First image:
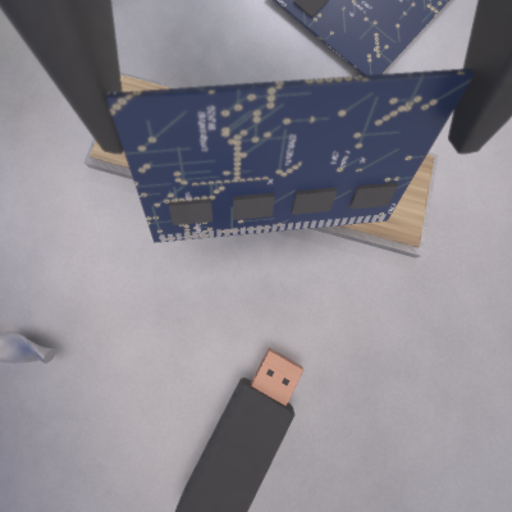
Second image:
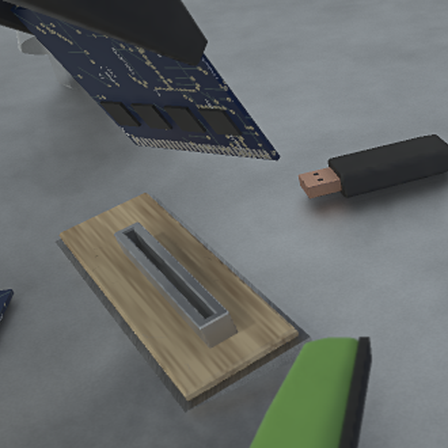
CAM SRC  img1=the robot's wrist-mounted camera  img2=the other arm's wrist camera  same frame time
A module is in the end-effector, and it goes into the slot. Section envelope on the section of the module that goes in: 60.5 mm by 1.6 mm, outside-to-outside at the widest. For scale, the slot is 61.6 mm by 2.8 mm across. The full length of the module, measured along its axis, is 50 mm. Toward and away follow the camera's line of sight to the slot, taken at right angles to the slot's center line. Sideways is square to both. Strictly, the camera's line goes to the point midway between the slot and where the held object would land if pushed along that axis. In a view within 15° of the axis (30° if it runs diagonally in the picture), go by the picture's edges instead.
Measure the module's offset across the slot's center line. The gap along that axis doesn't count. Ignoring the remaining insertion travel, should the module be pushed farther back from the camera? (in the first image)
Yes.

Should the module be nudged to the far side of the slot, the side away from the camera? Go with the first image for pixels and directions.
Yes

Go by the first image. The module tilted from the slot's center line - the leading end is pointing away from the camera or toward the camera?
toward
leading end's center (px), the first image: (272, 229)
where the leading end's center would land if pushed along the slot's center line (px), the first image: (267, 240)
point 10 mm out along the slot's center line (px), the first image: (231, 126)

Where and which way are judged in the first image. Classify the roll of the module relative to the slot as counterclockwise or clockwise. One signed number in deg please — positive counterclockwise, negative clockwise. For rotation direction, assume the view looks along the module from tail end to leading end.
22

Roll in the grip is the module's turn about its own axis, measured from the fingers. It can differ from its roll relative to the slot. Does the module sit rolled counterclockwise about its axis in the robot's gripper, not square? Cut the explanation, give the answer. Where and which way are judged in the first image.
yes
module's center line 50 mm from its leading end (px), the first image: (296, 83)
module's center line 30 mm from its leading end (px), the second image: (136, 70)
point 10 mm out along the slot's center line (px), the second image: (150, 239)
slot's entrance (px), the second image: (165, 268)

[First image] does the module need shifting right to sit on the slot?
no
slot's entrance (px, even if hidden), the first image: (231, 139)
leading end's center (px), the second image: (204, 151)
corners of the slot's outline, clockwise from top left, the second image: (124, 232), (132, 228), (214, 312), (204, 318)
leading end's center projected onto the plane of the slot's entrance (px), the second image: (226, 201)

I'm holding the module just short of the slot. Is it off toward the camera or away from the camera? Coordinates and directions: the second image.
It's off away from the camera.

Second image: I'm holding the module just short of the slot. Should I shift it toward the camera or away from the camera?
I should shift it toward the camera.
